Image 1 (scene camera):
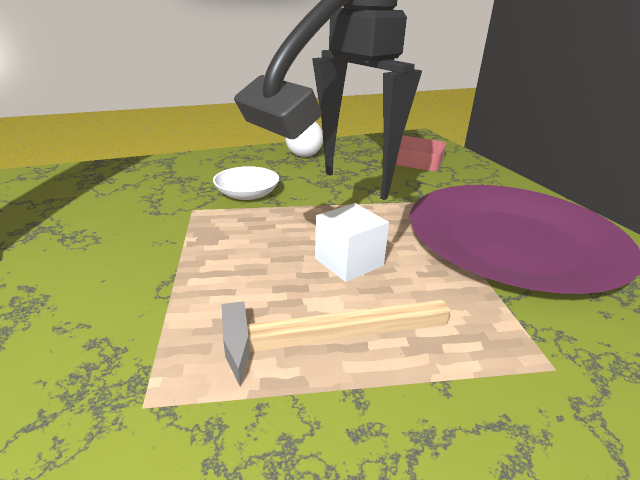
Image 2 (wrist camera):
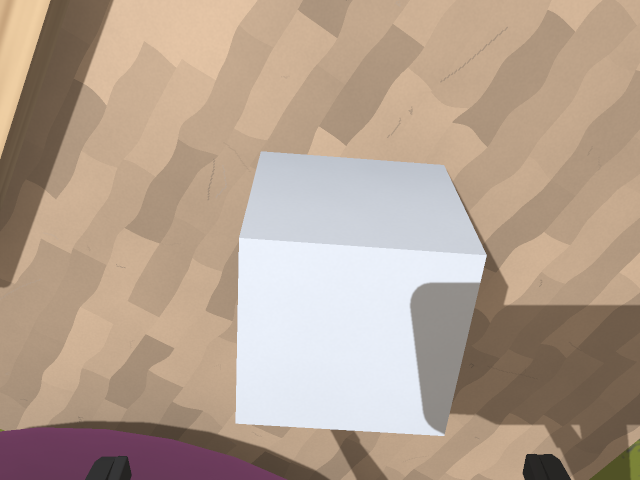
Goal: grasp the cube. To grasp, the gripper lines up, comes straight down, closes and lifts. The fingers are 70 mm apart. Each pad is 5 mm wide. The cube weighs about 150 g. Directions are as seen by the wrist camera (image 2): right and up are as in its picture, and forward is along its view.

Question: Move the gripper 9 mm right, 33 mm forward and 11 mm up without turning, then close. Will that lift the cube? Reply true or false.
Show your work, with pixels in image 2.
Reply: Open fingertips: (211, 366) and (514, 364)
Their height above the table: 62 mm
Way in: clear.
Between the pads: nothing. They close 7 mm short of it.
Answer: false
